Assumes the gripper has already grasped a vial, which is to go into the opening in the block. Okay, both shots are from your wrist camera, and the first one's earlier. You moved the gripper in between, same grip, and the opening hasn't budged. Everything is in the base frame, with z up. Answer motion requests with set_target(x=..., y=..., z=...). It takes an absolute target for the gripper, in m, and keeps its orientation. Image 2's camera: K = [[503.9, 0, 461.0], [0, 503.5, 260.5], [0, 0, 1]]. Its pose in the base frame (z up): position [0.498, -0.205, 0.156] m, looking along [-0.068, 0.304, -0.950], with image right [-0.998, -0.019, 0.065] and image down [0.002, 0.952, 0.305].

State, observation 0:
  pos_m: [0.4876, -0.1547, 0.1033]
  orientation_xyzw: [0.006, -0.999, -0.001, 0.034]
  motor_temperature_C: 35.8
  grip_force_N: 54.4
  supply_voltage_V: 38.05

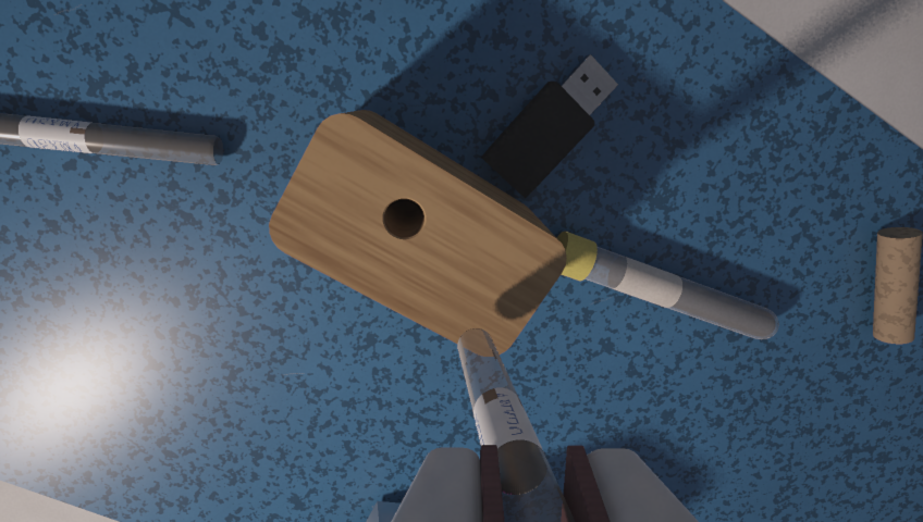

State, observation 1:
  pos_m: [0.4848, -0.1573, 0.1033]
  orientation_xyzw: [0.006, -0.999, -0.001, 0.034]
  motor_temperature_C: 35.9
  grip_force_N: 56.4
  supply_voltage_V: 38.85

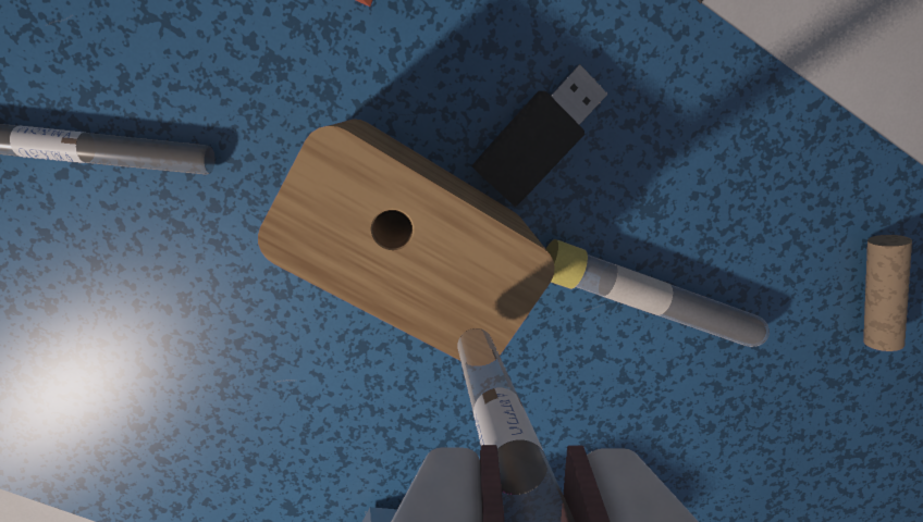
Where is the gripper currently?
[0.4848, -0.1573, 0.1033]

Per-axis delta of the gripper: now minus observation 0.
[-0.0028, -0.0026, 0.0000]
